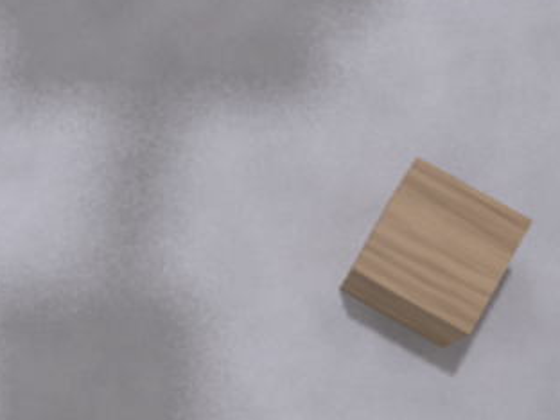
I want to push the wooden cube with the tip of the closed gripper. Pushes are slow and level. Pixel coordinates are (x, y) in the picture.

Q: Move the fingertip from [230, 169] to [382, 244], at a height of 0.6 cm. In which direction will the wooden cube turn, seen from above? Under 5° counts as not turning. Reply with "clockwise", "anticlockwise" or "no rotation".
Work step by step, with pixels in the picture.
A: In the picture, it goes mostly right.
The center of mass is at [430, 256]. Projected to the push's height, it's at [423, 263].
The push's line passes through the center of mass.
Pushing right, through the center of mass, slides it with almost no turn.
Answer: no rotation
